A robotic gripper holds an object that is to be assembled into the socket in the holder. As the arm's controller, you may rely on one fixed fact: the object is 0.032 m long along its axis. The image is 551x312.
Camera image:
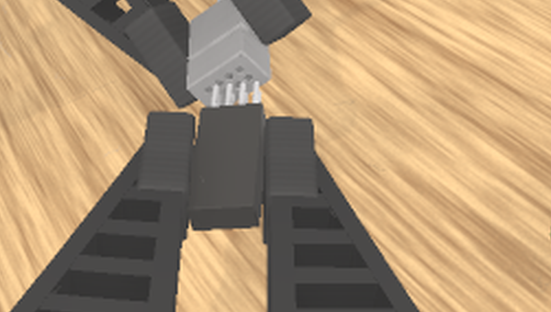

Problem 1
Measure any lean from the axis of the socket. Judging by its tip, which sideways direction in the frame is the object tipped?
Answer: Right
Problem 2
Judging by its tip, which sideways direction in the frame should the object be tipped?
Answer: Left
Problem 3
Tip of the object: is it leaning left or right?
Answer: Right.
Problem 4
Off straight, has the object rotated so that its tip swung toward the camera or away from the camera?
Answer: Toward the camera
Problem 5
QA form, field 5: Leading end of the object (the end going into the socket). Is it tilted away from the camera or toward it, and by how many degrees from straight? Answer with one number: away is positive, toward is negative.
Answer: -4°
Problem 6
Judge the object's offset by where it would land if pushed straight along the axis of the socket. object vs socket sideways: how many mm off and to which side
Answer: 1.7 mm, right
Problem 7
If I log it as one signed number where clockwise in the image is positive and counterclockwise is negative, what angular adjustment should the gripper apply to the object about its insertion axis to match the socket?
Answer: -29°
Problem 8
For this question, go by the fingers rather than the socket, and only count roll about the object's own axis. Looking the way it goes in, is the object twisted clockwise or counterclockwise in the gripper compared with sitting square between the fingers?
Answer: It's twisted counterclockwise in the gripper.
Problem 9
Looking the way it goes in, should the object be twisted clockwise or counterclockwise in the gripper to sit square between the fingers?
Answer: It should be twisted clockwise in the gripper.
